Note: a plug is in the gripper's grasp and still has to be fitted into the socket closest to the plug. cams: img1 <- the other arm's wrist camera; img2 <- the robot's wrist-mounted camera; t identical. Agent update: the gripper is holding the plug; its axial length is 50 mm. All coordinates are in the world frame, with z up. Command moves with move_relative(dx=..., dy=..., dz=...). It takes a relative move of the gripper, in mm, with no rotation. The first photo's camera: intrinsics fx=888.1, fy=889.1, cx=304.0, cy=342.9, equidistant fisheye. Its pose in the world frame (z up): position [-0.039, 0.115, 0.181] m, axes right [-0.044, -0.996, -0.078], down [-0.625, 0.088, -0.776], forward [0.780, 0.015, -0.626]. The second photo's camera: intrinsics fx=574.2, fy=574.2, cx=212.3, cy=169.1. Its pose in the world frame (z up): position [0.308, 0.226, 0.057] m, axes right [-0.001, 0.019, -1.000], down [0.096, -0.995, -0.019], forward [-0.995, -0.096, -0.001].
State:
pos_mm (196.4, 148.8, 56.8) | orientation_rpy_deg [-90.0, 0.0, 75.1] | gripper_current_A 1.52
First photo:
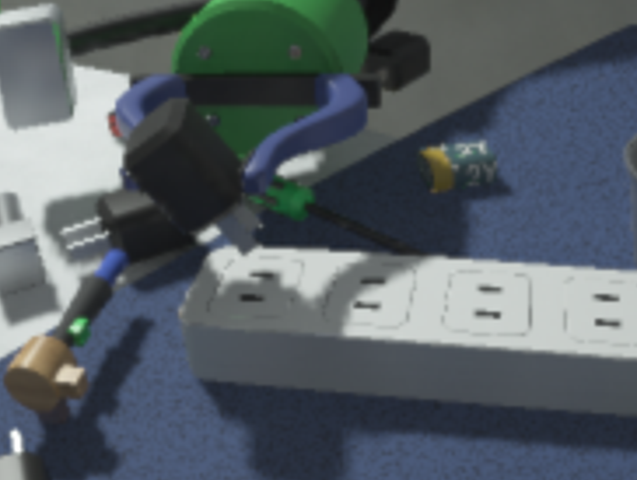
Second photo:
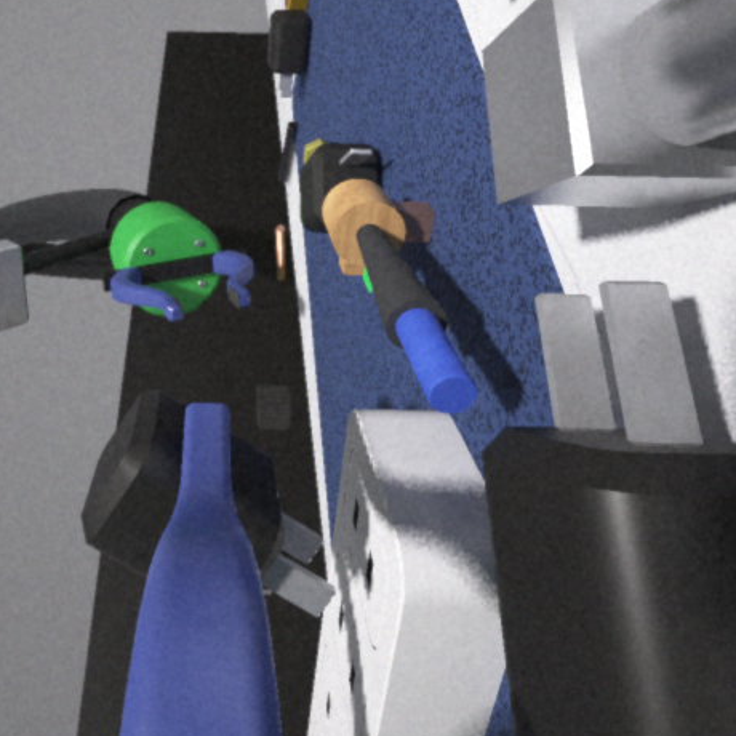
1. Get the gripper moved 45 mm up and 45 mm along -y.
move_relative(dx=0.0, dy=-45.0, dz=45.0)
